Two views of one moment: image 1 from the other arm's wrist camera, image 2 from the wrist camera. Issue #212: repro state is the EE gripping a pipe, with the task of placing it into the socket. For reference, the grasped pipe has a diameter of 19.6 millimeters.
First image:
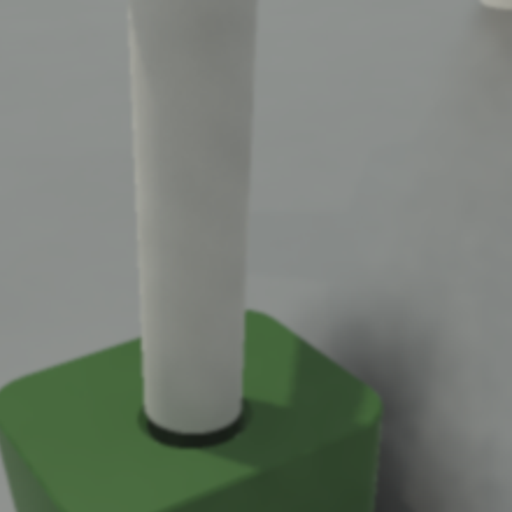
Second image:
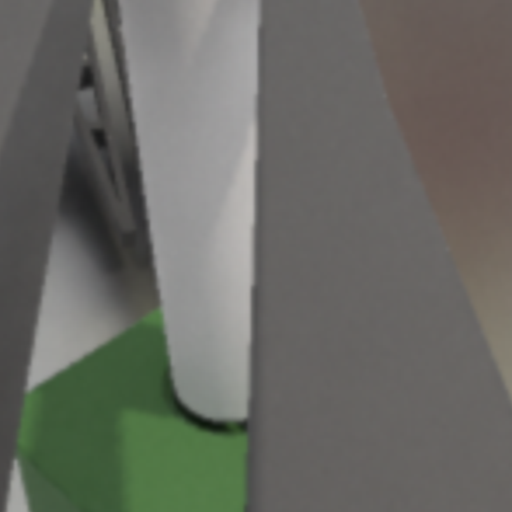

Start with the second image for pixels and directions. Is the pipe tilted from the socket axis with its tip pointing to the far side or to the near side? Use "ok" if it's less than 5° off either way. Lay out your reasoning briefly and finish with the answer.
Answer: Tip at (230, 376)
50 mm back along its center line: (209, 171)
If it were straight, that would be at (230, 165)
The difference has a component of 5.4 px to the near side
At about 4.33 px/mm, that's 5.4 / 4.33 = 1.2 mm
Its tail end leans asin(1.2 / 50) = 1° that way, so its tip points to the far side
=> ok
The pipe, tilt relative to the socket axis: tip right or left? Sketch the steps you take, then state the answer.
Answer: Tip at (230, 376)
50 mm back along its center line: (209, 171)
If it were straight, that would be at (230, 165)
The difference has a component of 21.0 px left
At about 6.85 px/mm, that's 21.0 / 6.85 = 3.1 mm
Its tail end leans asin(3.1 / 50) = 4° that way, so its tip points right
=> right
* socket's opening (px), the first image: (194, 414)
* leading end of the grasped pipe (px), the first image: (193, 405)
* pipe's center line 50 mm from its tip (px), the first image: (192, 154)
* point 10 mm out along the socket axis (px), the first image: (191, 373)
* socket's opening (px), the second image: (229, 384)
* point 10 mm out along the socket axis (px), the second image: (229, 349)
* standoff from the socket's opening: 2.3 mm
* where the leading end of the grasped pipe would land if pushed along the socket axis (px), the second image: (230, 384)
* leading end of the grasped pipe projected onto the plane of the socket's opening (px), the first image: (193, 414)
